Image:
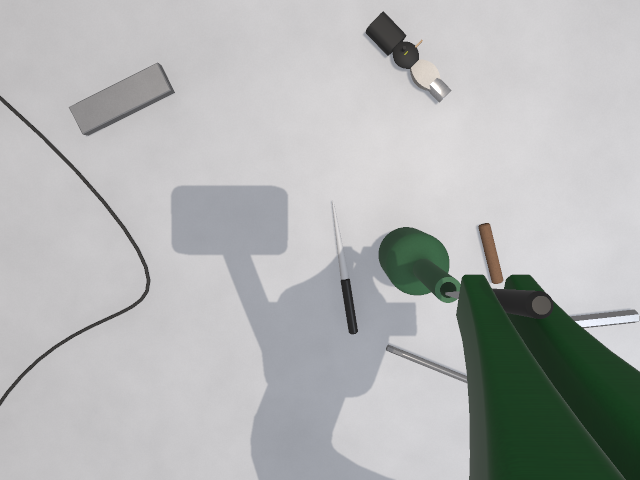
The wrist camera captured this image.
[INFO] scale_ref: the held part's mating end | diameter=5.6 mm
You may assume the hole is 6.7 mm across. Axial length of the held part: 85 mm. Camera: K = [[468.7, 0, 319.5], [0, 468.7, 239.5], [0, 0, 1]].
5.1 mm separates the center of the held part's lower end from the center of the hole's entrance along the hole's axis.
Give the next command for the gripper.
Swing the held part's tail end 11° toward the bottom of the picture, pivoting on its tip. Shift the held part 1.9 mm to the right. Then push it straight in.
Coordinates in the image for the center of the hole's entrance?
(448, 289)
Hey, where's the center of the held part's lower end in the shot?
(446, 293)
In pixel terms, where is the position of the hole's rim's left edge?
(440, 289)
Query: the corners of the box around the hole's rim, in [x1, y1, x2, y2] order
[440, 281, 456, 297]
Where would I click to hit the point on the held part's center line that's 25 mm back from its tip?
(464, 295)
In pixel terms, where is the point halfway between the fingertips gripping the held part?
(491, 294)
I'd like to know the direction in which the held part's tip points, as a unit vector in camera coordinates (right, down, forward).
[0.03, 0.09, 1.00]
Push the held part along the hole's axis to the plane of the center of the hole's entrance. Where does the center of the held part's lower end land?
(443, 291)
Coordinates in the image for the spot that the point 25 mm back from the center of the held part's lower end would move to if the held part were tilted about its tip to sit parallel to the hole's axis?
(464, 309)
